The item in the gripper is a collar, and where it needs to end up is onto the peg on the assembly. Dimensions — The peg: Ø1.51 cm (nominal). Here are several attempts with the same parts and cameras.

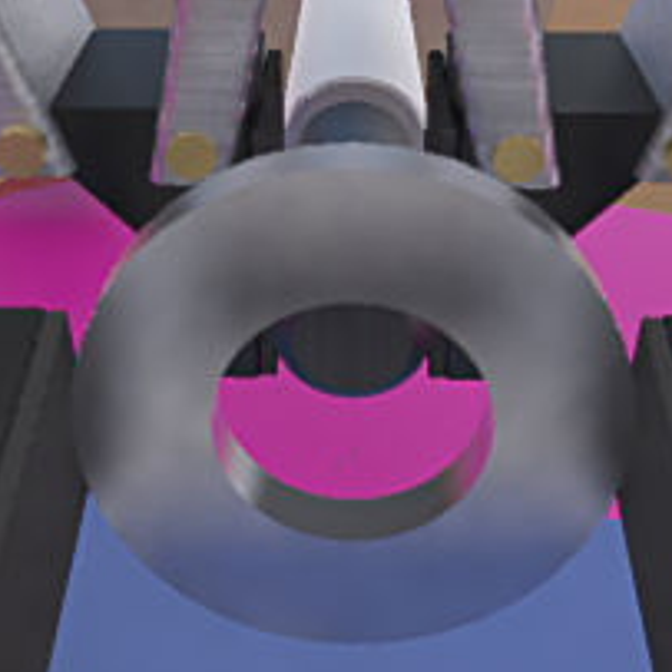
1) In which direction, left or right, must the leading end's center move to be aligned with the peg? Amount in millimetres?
0.0 mm

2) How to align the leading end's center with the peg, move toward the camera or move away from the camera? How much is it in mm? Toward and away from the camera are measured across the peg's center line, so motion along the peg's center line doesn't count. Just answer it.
0.0 mm

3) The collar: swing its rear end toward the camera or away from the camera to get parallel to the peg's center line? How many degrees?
0°
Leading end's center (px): (352, 388)

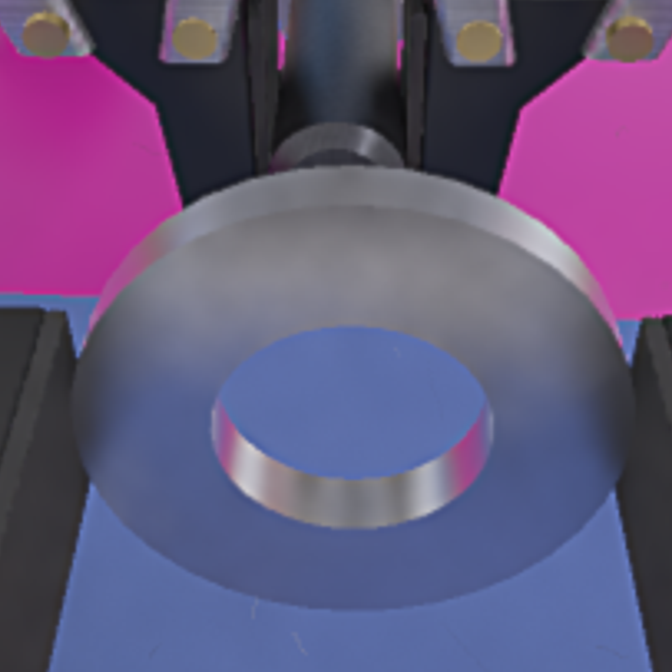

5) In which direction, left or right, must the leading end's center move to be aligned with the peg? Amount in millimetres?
Left, 1.9 mm

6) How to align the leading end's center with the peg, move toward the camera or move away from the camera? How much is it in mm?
Toward, 0.2 mm

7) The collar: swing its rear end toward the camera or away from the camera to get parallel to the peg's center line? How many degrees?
0°
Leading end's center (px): (352, 386)

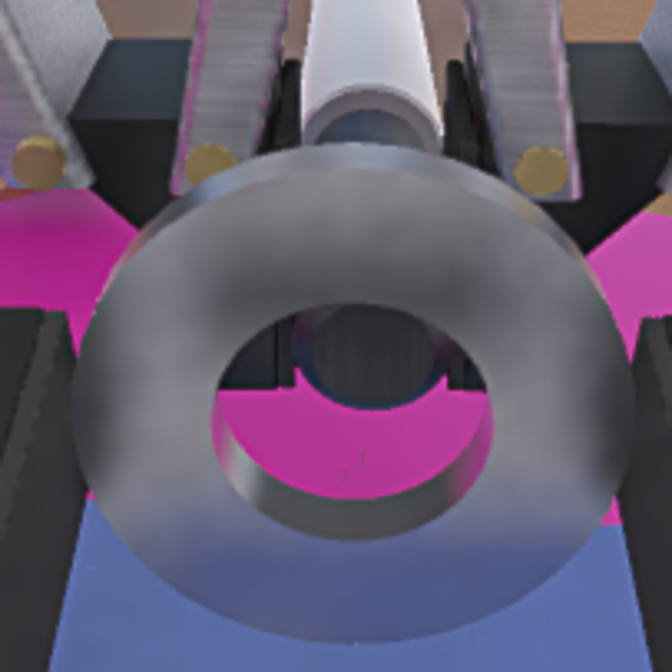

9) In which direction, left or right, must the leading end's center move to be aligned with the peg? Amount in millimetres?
Right, 1.9 mm

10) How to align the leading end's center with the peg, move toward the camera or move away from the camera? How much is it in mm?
Away, 0.7 mm

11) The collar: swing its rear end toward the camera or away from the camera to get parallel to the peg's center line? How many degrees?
0°
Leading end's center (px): (352, 388)

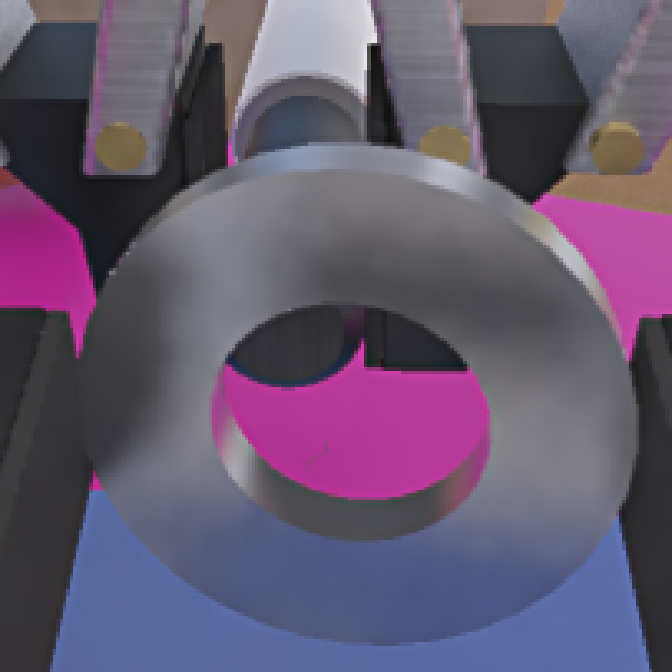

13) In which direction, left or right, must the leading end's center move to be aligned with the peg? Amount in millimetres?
Left, 6.6 mm

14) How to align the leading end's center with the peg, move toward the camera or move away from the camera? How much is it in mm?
0.0 mm

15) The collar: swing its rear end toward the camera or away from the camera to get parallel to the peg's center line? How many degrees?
Toward, 1°
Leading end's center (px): (355, 388)

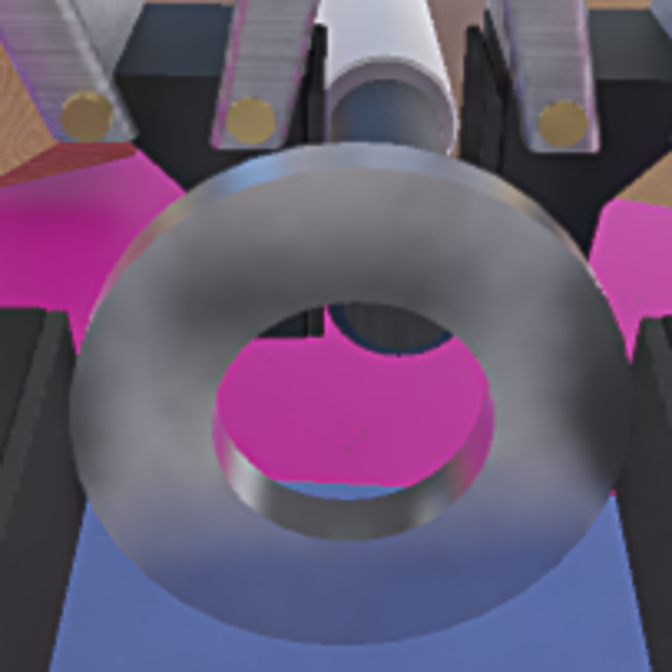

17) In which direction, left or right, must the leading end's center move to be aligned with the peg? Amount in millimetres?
Right, 5.1 mm

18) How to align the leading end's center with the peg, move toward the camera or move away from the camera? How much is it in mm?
Toward, 0.9 mm

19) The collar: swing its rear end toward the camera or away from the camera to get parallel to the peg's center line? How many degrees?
0°
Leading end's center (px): (350, 389)
